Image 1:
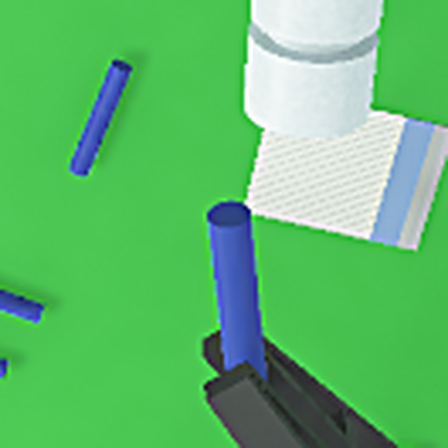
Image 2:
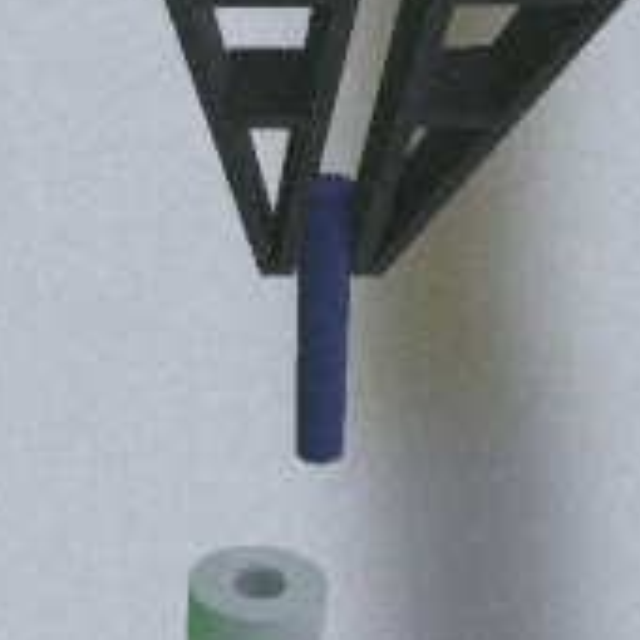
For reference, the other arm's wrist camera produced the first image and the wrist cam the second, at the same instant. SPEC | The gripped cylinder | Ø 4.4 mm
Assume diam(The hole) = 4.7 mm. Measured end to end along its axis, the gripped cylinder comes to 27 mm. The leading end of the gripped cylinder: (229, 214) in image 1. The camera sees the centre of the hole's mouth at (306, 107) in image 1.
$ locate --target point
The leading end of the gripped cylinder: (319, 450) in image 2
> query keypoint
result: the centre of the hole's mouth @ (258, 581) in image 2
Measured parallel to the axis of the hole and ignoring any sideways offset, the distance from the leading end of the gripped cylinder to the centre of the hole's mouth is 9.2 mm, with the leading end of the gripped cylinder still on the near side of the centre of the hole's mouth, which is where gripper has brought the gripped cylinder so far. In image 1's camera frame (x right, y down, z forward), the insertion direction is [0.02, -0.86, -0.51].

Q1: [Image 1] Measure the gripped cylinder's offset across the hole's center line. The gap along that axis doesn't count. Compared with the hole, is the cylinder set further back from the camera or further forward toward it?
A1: Further forward
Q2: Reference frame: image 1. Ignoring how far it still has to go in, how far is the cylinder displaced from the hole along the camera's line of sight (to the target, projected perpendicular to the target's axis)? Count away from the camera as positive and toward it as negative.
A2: -7 mm
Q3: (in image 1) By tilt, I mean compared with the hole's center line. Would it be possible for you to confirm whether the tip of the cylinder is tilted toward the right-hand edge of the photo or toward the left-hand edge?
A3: It is tilted toward the left-hand edge.
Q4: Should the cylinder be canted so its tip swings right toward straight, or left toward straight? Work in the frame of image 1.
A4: Right
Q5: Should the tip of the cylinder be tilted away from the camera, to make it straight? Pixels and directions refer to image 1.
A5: Yes
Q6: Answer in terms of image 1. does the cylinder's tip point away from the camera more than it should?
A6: no
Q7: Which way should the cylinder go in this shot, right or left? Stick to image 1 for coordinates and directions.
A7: It should go right.
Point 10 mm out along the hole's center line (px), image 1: (298, 190)
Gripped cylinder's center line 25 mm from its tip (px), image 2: (326, 203)
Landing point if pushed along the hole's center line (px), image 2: (312, 536)
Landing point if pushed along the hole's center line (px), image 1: (234, 135)
